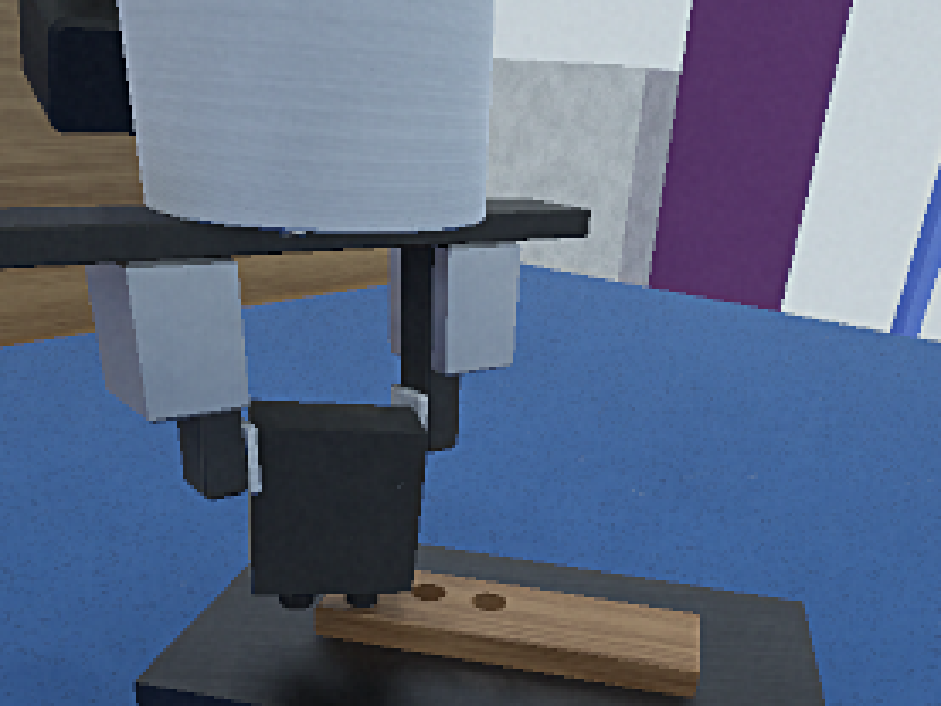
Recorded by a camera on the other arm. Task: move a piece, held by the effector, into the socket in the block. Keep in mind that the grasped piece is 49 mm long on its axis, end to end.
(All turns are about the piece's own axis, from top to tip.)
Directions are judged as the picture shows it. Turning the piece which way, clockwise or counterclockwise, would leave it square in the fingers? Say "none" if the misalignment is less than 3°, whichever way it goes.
Counterclockwise
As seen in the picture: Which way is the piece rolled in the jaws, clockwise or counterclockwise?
Clockwise
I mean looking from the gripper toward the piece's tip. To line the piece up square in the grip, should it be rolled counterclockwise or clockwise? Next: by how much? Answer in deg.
Counterclockwise, 23°
